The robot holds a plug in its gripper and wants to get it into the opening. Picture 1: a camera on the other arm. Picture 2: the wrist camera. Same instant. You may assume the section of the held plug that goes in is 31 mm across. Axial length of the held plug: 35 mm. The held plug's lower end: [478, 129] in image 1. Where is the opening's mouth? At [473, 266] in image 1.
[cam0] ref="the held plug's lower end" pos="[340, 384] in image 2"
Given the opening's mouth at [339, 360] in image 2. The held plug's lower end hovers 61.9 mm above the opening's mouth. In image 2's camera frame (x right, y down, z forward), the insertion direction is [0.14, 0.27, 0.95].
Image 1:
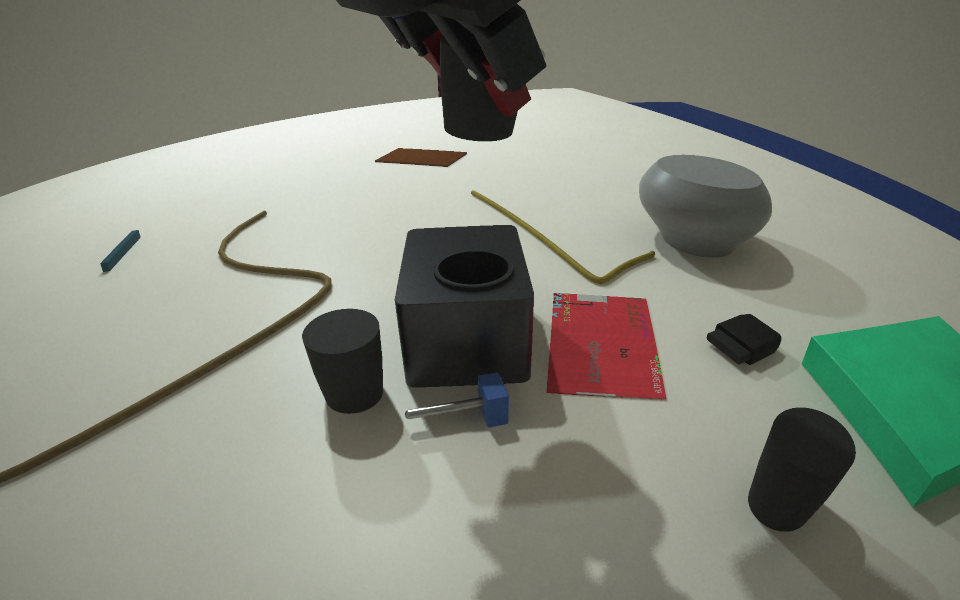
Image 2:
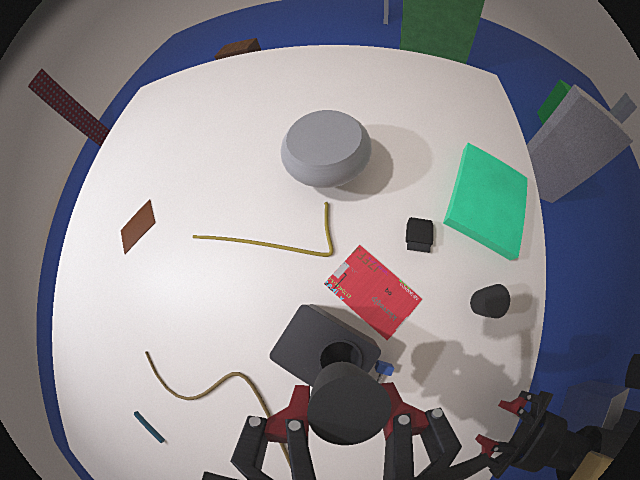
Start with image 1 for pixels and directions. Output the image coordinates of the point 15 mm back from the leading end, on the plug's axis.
[481, 92]
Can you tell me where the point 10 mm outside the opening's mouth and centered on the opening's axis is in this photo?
[472, 246]
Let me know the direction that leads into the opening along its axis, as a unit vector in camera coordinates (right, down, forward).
[0.03, 0.85, 0.53]
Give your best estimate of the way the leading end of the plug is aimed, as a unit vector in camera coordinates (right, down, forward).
[-0.07, 0.78, 0.62]
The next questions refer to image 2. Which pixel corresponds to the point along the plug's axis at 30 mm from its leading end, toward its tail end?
[348, 408]
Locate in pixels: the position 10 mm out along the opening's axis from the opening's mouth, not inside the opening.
[339, 363]
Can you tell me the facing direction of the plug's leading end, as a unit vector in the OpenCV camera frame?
[-0.02, 0.28, 0.96]
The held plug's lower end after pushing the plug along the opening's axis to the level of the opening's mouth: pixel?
[344, 358]
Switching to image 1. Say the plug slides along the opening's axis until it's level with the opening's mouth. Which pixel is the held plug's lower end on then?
[481, 268]
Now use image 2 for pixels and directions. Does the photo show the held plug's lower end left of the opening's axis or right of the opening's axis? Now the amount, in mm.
Right, 4 mm
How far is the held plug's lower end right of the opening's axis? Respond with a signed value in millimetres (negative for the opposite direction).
+4
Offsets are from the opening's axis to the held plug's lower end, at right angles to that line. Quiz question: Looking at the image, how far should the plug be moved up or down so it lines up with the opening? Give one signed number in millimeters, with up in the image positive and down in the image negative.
-2 mm
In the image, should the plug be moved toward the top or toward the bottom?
Bottom
